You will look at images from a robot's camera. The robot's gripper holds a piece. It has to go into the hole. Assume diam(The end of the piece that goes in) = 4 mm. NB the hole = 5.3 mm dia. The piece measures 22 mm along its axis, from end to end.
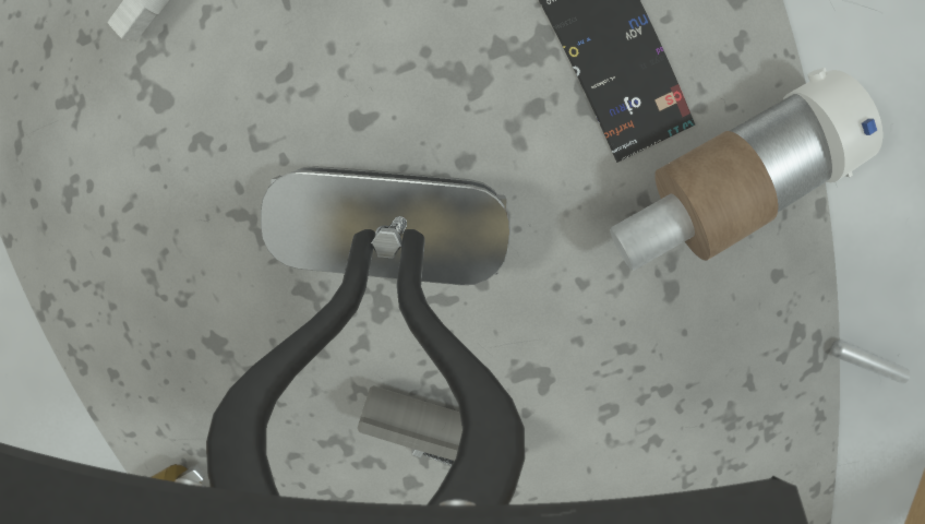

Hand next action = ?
Move the piece 8 mm left and 9 mm down in the image. Then push it straight in.
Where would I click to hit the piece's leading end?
(400, 223)
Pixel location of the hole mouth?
(385, 235)
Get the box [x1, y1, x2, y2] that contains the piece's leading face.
[392, 216, 407, 230]
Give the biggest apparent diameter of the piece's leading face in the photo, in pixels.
15
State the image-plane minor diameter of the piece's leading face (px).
14
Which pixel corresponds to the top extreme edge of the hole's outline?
(384, 227)
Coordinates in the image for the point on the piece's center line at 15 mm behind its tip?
(391, 237)
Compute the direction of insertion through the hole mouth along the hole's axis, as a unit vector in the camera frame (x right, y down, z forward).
[0.00, -0.29, 0.96]
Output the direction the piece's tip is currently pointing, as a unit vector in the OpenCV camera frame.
[0.03, -0.29, 0.96]
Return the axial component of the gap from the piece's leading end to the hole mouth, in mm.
23
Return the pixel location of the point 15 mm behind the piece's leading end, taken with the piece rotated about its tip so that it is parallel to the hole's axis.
(393, 236)
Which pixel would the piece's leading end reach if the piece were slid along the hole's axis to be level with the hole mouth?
(408, 207)
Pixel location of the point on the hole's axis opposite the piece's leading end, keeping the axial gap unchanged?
(373, 255)
